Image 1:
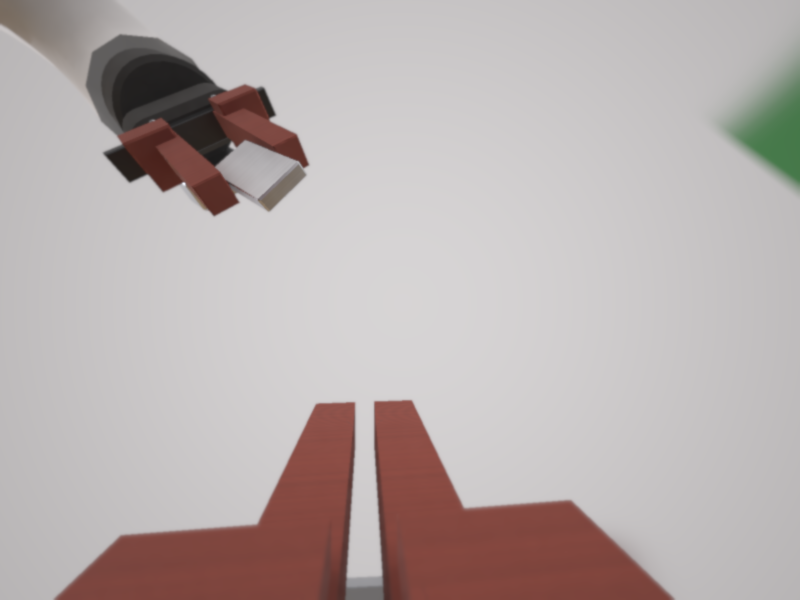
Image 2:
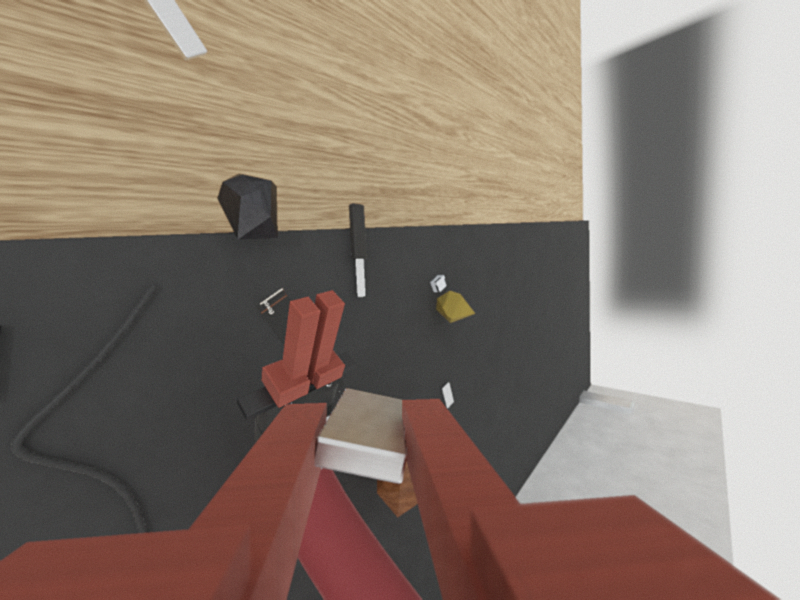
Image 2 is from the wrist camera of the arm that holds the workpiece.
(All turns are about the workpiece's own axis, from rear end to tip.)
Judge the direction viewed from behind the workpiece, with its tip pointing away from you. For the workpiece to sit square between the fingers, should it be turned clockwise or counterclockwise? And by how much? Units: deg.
counterclockwise, 12°
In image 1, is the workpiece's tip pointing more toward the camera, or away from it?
toward
